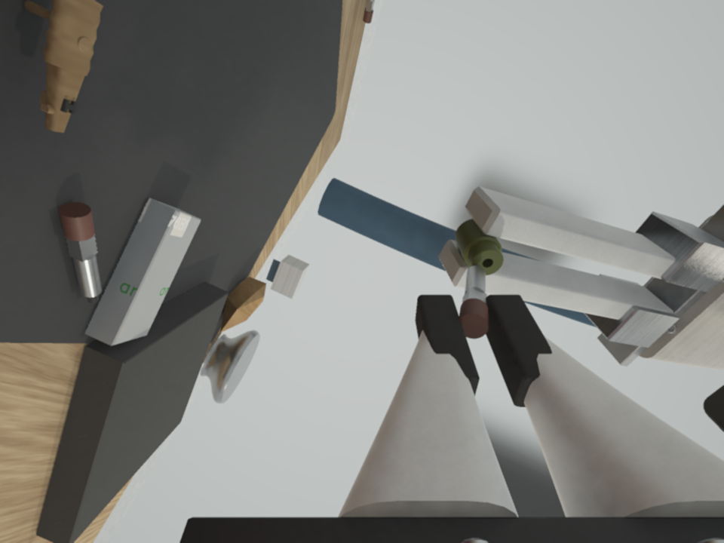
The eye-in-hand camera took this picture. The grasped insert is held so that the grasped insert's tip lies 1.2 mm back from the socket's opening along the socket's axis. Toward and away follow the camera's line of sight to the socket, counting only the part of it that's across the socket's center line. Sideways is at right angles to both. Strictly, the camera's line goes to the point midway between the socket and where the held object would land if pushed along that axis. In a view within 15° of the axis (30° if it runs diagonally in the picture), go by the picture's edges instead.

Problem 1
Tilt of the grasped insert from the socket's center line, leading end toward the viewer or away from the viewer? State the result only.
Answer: Away
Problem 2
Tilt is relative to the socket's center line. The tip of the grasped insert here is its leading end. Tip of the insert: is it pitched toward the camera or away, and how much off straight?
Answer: Away, 18°
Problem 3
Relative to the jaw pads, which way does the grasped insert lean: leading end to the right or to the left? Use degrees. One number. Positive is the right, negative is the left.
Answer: +17
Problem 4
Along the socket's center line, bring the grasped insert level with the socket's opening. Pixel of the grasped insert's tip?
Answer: [475, 266]
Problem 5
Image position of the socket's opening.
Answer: [487, 263]
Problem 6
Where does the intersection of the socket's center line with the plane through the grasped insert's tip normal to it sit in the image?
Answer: [488, 264]
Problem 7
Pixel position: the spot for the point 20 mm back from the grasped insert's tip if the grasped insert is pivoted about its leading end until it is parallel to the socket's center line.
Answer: [491, 301]
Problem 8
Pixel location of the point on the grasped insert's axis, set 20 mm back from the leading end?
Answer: [475, 290]
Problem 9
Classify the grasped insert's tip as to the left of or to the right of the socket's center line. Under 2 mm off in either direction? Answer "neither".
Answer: Left
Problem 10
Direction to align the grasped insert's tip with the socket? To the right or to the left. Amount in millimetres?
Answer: 4.6 mm right
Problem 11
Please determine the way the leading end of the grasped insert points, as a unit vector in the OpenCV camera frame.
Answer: [0.30, -0.37, 0.88]
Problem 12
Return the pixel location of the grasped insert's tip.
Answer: [476, 268]
